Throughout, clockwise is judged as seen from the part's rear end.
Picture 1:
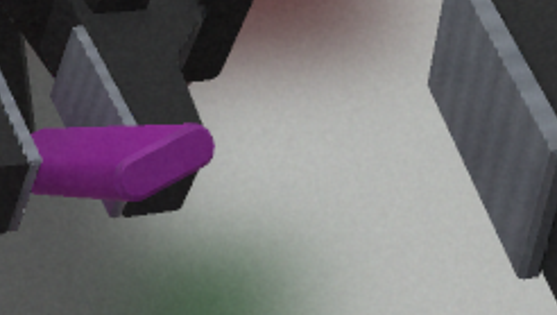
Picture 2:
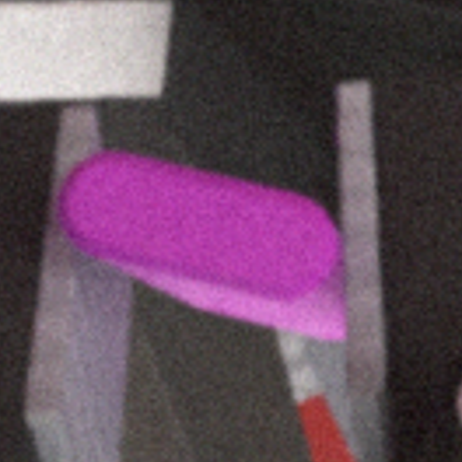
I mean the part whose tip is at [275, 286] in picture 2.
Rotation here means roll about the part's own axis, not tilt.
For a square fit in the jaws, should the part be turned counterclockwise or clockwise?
Counterclockwise
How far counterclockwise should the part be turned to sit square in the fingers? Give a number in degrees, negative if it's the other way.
19
